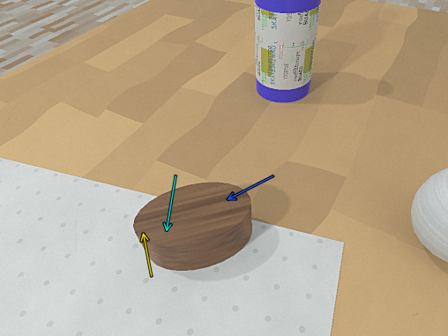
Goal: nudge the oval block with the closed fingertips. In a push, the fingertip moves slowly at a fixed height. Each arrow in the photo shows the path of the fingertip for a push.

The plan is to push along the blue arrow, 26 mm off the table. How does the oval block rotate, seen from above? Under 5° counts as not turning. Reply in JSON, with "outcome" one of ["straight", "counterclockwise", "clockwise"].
{"outcome": "straight"}
